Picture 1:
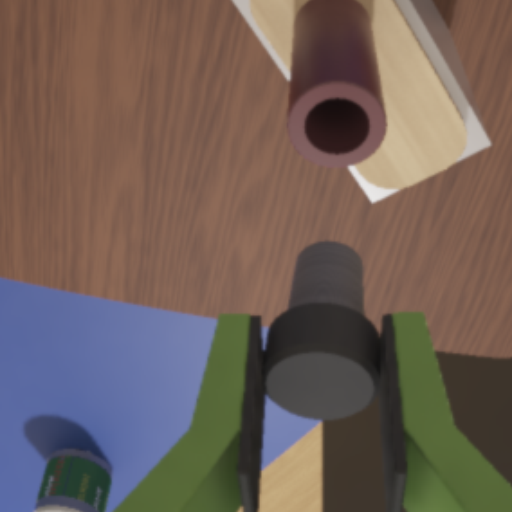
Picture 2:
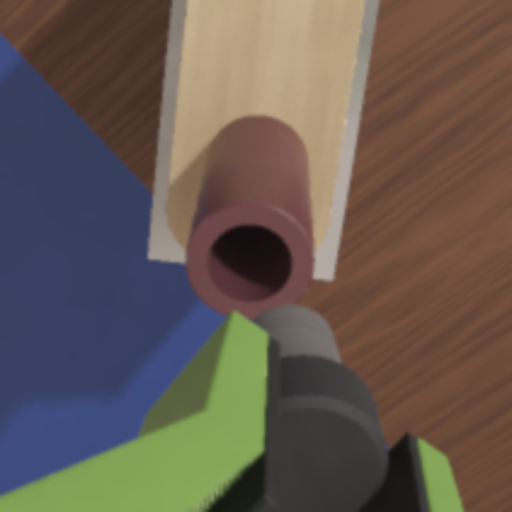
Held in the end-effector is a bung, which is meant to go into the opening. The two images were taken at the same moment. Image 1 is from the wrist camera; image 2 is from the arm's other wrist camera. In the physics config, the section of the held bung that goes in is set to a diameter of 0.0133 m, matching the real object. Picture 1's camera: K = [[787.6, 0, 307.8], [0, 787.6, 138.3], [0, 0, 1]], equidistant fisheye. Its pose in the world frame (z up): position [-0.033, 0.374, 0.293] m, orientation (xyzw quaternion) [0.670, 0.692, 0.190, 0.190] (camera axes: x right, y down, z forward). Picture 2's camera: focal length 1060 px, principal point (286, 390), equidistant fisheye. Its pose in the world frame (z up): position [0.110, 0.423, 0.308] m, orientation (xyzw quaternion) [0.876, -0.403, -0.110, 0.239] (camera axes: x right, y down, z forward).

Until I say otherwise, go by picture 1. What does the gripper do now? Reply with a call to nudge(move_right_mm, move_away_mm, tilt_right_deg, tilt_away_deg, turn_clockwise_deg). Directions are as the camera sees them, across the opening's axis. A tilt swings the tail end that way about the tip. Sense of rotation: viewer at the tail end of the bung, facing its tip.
nudge(2.4, -7.4, 4, -1, 0)
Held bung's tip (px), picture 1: (329, 266)
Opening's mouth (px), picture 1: (337, 126)
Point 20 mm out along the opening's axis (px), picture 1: (339, 179)
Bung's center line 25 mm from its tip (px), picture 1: (321, 371)
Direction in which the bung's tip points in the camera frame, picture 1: [0.07, -0.54, 0.84]
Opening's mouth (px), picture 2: (249, 263)
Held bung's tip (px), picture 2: (288, 345)
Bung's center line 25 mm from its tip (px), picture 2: (302, 454)
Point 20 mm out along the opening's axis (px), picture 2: (245, 317)
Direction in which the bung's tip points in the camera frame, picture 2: [-0.06, -0.52, 0.85]
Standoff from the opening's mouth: 37.2 mm
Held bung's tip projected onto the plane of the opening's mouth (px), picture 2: (287, 238)
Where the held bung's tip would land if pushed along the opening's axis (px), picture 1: (326, 156)
